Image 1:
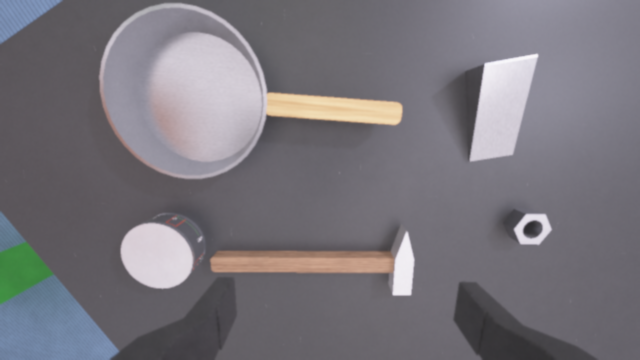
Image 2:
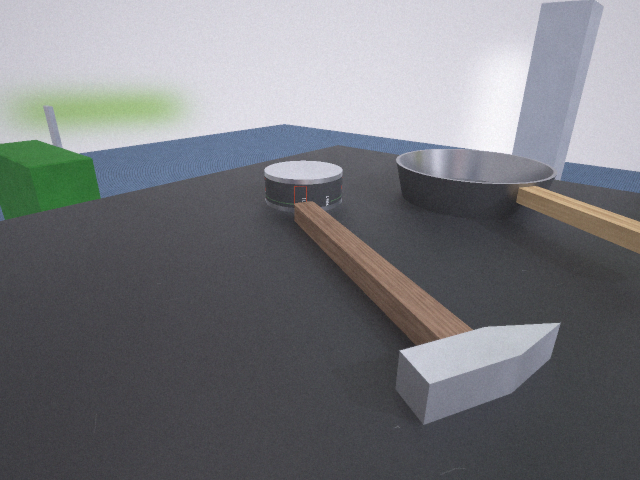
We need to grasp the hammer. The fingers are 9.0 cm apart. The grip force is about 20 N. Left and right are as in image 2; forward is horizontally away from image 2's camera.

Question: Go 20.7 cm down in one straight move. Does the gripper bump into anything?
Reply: No.
